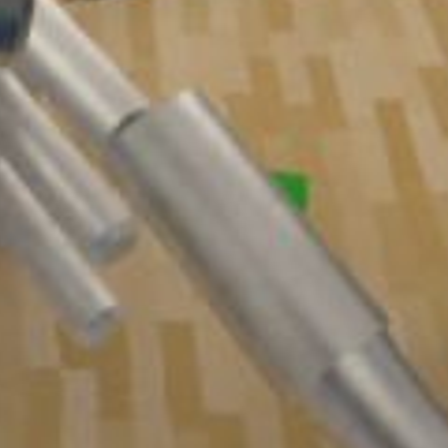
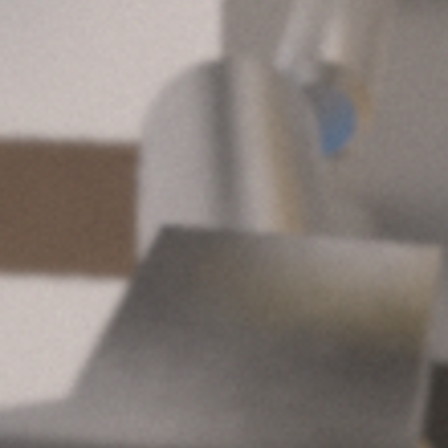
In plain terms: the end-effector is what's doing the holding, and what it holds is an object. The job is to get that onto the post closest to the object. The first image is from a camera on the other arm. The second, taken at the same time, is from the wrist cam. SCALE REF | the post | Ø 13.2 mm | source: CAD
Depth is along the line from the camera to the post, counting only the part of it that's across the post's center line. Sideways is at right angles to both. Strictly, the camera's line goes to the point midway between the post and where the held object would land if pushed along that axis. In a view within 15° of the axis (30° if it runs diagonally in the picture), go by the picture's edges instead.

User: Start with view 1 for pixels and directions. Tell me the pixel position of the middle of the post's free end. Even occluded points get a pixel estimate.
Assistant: [136, 143]

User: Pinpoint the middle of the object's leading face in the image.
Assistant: [151, 129]

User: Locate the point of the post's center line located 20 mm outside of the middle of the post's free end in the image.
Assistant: [214, 228]

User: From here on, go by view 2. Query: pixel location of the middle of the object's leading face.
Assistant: [229, 138]

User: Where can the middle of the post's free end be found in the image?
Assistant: [316, 118]

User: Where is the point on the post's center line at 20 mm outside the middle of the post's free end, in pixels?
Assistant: [297, 195]

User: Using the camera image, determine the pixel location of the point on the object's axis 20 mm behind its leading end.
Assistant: [235, 217]

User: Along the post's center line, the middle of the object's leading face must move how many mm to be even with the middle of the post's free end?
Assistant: 4.0 mm

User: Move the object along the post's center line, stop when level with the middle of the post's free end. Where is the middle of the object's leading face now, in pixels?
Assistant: [234, 124]

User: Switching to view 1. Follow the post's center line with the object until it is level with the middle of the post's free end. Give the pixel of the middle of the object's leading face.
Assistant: [135, 112]

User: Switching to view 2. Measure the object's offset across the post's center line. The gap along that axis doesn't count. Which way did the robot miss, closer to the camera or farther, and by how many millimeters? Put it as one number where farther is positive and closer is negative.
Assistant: +3.5 mm

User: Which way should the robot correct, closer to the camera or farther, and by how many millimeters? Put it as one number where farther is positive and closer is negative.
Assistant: -3.5 mm

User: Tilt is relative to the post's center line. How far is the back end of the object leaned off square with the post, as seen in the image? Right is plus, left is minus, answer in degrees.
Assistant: 9.8°

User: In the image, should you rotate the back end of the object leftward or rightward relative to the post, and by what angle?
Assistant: Leftward, 9.8°
